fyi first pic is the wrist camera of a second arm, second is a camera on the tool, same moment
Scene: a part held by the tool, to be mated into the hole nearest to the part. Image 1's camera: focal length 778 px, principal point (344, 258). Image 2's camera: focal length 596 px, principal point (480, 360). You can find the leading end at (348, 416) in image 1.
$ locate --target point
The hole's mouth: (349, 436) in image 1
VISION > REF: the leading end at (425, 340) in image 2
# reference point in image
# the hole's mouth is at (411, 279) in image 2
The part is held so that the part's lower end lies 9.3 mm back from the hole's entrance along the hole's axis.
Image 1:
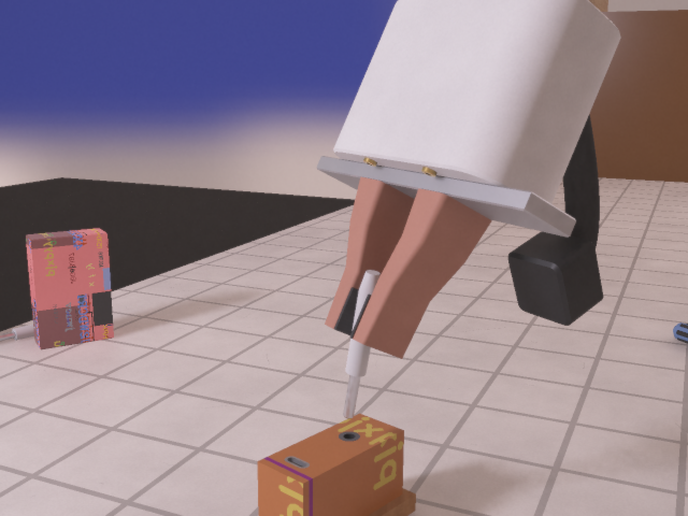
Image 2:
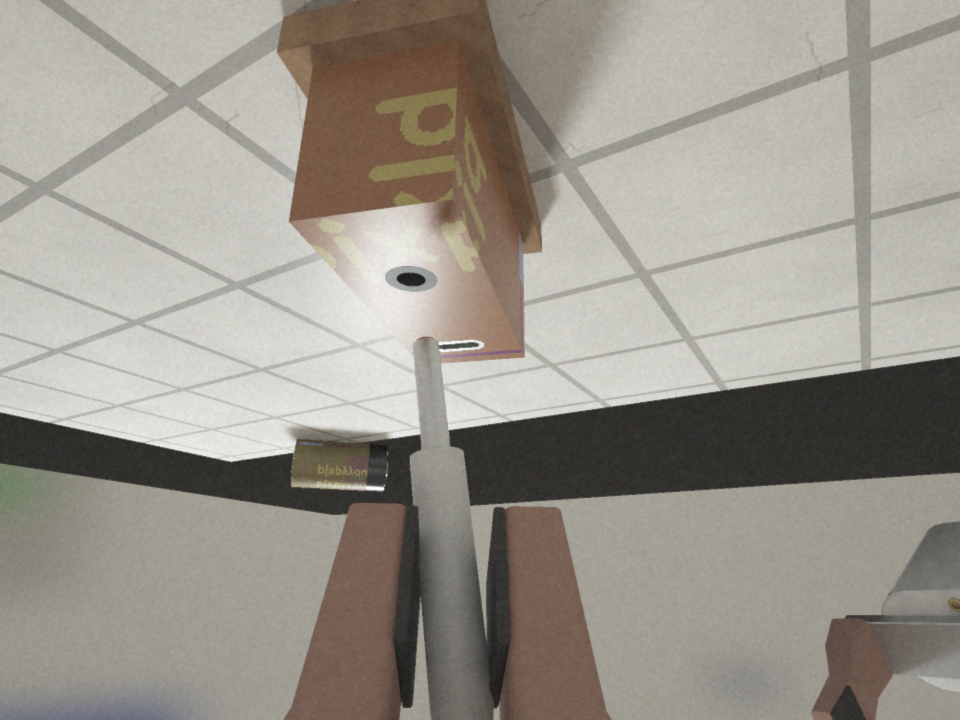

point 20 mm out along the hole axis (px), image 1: (349, 385)
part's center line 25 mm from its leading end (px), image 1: (358, 354)
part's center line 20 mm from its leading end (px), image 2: (438, 469)
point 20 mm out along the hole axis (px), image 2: (403, 404)
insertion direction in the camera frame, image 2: [0.01, -0.93, 0.36]
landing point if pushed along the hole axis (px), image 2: (428, 286)
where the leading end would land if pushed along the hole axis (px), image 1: (347, 440)
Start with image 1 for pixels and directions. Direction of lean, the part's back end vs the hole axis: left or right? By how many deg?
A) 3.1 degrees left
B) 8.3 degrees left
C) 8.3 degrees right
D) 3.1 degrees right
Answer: C
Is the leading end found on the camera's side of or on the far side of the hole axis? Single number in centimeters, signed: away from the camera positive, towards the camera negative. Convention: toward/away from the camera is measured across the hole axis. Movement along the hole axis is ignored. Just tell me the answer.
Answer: -0.33
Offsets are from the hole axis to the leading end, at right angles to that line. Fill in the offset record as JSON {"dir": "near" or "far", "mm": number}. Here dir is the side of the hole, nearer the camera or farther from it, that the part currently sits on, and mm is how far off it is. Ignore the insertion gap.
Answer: {"dir": "near", "mm": 3.3}
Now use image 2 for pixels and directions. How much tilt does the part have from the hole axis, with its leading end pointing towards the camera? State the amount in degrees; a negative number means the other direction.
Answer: -5.4
